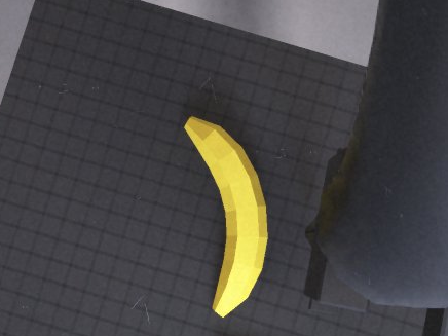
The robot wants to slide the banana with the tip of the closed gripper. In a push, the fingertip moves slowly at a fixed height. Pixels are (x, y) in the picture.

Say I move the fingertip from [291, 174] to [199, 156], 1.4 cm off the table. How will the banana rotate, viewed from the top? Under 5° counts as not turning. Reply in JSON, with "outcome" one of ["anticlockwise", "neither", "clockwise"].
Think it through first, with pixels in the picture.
In the picture, it goes mostly left.
The center of mass is at [235, 210].
The push's line passes above the center of mass.
Pushing left, above the center of mass, turns it counterclockwise.
Answer: {"outcome": "anticlockwise"}
